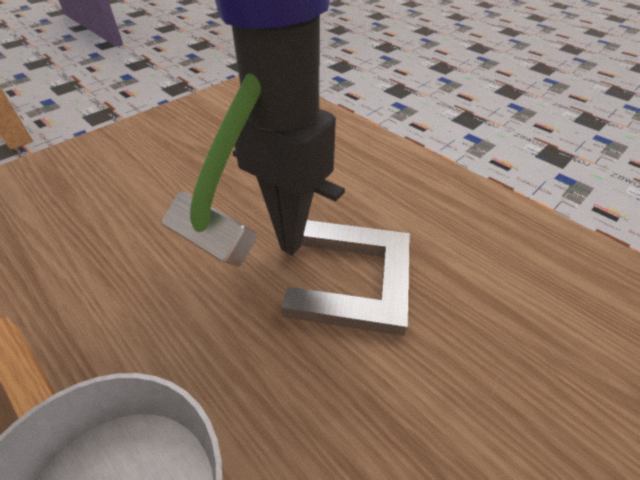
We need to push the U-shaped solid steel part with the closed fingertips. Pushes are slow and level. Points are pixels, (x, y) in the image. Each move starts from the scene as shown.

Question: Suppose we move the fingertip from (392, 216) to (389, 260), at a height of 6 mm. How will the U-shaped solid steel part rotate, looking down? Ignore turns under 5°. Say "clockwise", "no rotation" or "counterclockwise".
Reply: clockwise

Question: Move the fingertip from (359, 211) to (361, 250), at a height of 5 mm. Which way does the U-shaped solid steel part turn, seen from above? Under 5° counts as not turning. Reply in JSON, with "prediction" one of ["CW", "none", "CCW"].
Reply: {"prediction": "none"}

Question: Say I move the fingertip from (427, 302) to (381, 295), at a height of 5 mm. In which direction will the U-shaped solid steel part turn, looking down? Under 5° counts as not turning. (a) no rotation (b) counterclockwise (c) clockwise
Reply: c

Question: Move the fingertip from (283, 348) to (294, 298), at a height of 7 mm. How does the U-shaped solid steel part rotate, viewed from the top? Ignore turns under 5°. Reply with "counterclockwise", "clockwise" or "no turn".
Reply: clockwise

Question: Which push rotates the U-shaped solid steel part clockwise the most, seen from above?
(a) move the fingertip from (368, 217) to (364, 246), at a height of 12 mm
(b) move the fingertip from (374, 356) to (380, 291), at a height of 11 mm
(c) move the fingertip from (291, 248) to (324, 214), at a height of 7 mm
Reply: (c)

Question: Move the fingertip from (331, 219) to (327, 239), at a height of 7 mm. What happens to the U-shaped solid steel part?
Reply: It slides, and turns counterclockwise by about 10° (seen from above).

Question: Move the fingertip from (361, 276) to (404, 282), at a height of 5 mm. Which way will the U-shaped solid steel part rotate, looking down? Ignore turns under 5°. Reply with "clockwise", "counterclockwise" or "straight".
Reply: straight

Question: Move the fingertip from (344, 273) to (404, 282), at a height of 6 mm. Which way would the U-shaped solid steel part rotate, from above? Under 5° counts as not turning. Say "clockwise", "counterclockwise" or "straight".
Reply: straight
